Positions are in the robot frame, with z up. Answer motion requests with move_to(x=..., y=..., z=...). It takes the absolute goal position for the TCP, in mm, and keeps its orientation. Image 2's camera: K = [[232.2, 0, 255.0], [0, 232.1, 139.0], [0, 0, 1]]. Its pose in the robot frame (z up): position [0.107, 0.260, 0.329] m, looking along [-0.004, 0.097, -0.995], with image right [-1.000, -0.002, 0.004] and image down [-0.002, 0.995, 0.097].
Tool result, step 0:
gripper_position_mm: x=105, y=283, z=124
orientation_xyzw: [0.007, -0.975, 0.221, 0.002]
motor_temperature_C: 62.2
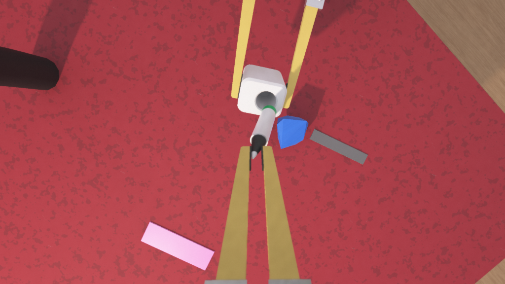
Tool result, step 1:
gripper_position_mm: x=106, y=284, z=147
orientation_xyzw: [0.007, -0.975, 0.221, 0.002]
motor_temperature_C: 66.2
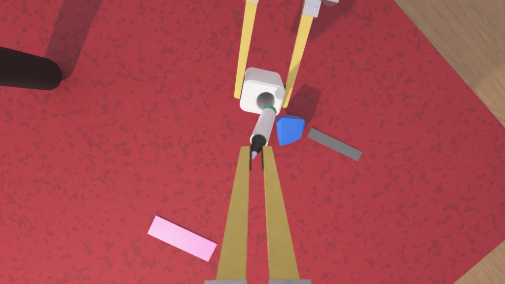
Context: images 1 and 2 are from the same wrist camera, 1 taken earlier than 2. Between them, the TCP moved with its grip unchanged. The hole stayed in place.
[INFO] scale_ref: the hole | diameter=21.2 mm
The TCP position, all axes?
x=106, y=284, z=147

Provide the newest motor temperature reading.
66.2 C
